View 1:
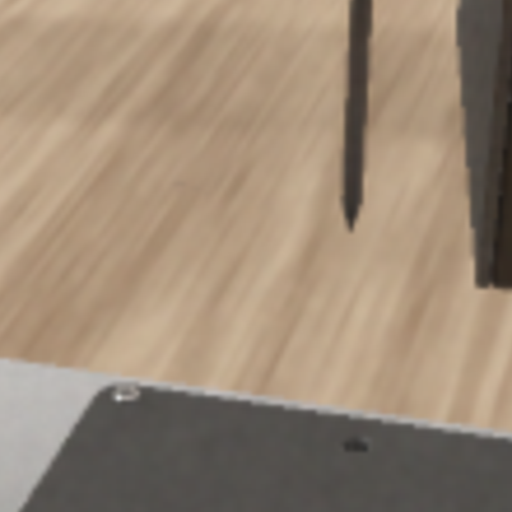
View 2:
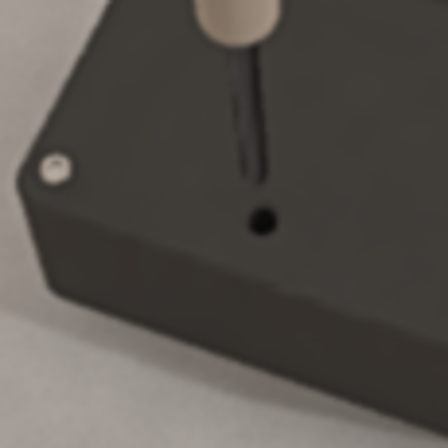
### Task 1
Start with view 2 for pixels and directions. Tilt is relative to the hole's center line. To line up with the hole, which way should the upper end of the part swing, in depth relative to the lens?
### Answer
Away from the lens
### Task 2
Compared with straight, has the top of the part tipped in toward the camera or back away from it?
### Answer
It has tipped 3.3 degrees in toward the camera.
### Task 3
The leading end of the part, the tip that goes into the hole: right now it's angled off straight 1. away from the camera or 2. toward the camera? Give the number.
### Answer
1
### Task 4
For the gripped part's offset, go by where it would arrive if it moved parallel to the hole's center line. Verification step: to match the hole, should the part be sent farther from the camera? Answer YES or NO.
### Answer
YES
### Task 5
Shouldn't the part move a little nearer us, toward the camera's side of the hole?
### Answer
No
